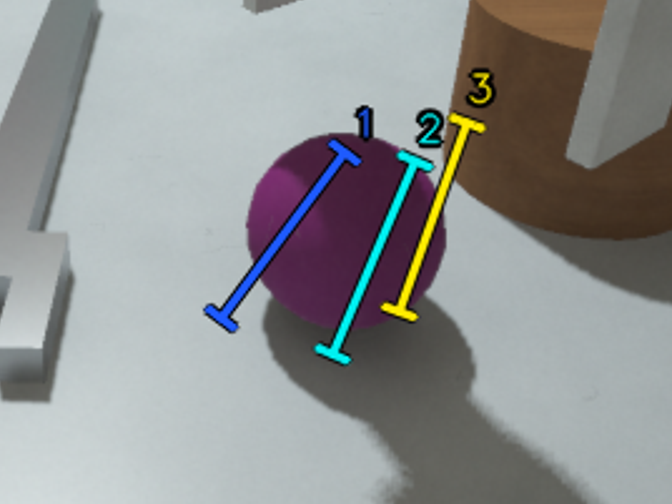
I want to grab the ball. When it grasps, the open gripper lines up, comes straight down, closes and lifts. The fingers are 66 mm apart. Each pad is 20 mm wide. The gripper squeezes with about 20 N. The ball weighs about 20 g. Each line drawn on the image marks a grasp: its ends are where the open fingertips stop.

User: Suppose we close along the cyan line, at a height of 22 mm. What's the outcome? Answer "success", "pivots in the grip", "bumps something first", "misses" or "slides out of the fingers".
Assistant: success
